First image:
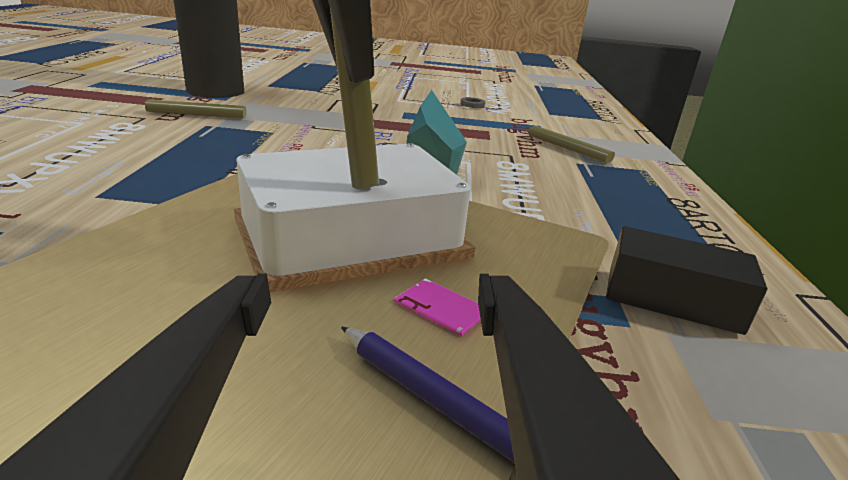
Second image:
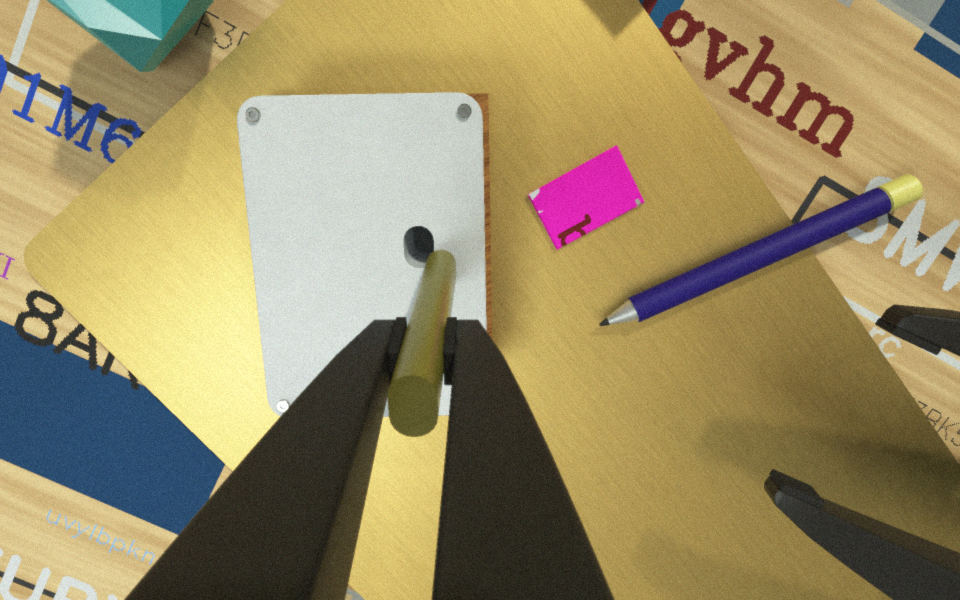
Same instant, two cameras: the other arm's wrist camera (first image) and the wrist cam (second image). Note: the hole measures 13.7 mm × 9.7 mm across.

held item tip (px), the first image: [365, 184]
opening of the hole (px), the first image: [373, 182]
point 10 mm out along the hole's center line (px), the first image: [374, 163]
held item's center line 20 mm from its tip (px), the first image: [361, 143]
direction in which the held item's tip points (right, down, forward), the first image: [0.04, 0.85, 0.52]
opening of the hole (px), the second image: [418, 247]
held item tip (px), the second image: [441, 269]
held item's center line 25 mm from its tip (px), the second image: [435, 298]
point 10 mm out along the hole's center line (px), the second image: [415, 252]
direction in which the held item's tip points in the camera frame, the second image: [0.00, -0.35, 0.94]
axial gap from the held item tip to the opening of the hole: 2.6 mm
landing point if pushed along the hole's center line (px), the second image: [441, 268]
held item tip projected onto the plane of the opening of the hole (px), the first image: [365, 189]
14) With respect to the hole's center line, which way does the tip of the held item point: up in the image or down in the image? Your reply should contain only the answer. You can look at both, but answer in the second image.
up
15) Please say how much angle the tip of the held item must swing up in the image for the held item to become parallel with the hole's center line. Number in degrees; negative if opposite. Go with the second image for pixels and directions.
-7
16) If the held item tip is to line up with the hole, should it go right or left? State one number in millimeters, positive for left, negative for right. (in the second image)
7.2
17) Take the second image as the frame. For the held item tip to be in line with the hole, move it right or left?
left
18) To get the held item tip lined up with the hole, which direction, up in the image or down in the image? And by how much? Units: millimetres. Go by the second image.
6.9 mm up
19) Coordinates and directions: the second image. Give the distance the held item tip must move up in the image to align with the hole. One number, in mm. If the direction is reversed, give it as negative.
6.9
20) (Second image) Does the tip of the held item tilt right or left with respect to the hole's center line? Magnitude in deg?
1° right
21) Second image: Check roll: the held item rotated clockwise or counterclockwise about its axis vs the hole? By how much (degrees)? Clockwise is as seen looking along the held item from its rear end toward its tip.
1° clockwise
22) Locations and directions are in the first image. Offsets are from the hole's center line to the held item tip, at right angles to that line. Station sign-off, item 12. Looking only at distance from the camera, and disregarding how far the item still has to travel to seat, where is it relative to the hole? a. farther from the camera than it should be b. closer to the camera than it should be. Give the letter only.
b
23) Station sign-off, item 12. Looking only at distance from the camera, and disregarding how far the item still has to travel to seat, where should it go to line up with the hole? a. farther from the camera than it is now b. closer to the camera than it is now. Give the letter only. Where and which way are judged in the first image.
a
